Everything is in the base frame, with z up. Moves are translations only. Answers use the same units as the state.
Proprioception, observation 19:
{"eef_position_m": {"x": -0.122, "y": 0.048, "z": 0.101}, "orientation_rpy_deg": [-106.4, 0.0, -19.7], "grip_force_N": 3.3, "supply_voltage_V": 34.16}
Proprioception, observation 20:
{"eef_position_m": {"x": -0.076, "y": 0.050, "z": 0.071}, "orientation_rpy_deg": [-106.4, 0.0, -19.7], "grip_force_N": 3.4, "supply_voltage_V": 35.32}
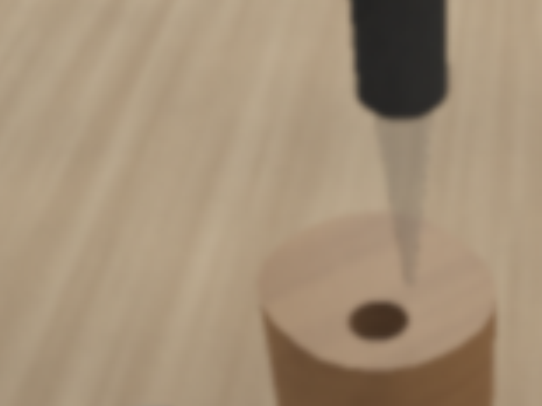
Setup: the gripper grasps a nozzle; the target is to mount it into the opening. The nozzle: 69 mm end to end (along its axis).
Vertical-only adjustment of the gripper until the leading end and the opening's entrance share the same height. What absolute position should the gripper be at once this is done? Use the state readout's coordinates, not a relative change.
{"x": -0.076, "y": 0.050, "z": 0.065}

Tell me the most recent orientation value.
[-106.4, 0.0, -19.7]

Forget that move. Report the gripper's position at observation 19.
{"x": -0.122, "y": 0.048, "z": 0.101}
